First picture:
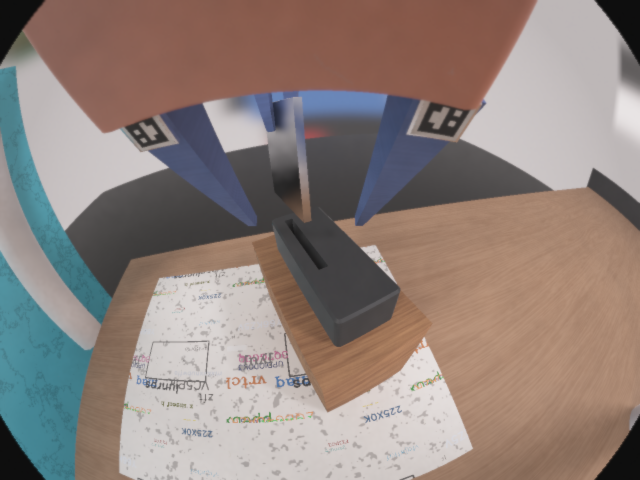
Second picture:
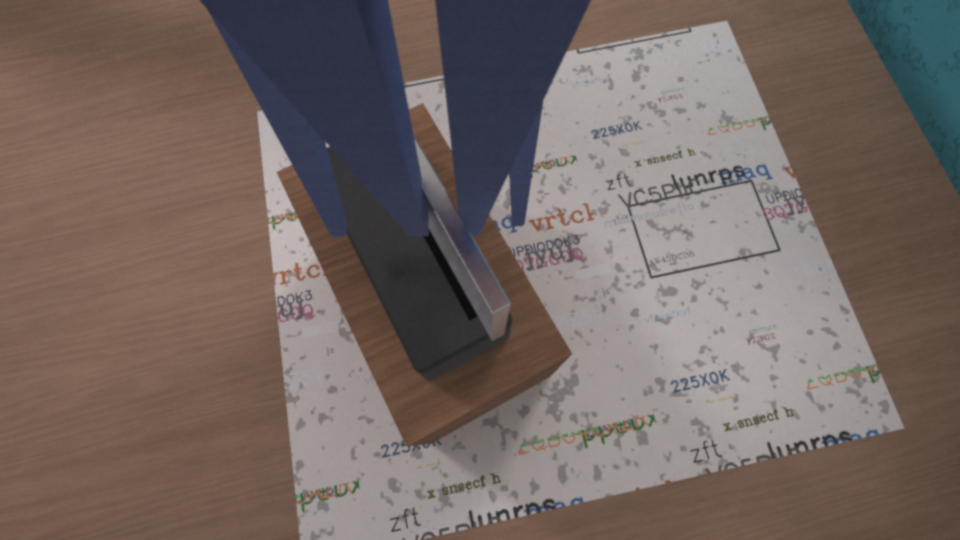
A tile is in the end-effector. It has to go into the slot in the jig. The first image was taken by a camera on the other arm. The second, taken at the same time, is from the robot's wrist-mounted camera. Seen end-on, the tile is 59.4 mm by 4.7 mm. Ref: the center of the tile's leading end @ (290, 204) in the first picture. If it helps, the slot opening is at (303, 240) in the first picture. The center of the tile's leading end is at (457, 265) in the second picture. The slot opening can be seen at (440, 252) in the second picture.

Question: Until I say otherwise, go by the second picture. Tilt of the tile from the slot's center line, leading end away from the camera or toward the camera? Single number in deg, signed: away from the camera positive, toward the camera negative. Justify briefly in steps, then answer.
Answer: If it were straight, the tile would be seen about 18° from end-on
It's seen about 14° from end-on
Its top leans 18 - 14 = 4° toward the camera, so its leading end points away from the camera
Answer: 4
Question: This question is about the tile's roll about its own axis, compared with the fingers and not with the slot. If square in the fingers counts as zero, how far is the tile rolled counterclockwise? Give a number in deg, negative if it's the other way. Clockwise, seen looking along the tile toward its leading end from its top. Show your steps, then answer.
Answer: Across its leading end, its midline runs from (451, 268) to (463, 262)
Square in the fingers, that would run from (450, 265) to (463, 265)
So it's rolled about 29° counterclockwise
Answer: 29
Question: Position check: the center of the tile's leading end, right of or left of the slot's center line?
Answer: right
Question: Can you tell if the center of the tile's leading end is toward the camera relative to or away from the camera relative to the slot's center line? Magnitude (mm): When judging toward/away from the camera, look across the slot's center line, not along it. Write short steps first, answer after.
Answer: The second picture: leading end at (457, 265), slot at (440, 252)
The first picture: leading end at (290, 204), slot at (303, 240)
Let g be the gap along the axis, d the offset away from the second picture's camera, and s the offset to the right in the second picture
s ≈ 4.9 mm
In the second picture it looks -6.2 mm out along the axis: 0.34 g + 0.94 d - 0.03 s = -6.2
In the first picture it looks 25.7 mm out along the axis: 0.79 g - 0.61 d - 0.04 s = 25.7
Solving: g = 21.7 mm, d = -14.3 mm
Answer: toward, 14.3 mm
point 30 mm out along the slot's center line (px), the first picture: (298, 202)
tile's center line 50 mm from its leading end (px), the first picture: (281, 131)
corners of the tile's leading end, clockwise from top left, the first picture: (274, 192), (280, 191), (311, 221), (304, 223)
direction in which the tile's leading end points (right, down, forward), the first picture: [0.05, 0.83, 0.55]
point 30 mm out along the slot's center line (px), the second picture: (433, 223)
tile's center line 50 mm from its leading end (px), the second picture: (445, 223)
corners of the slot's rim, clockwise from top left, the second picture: (400, 195), (414, 188), (484, 313), (469, 321)
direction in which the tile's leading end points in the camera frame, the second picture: [0.02, 0.22, 0.98]
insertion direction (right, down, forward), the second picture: [0.02, 0.30, 0.95]
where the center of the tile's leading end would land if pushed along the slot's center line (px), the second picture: (460, 282)
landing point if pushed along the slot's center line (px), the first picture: (293, 230)
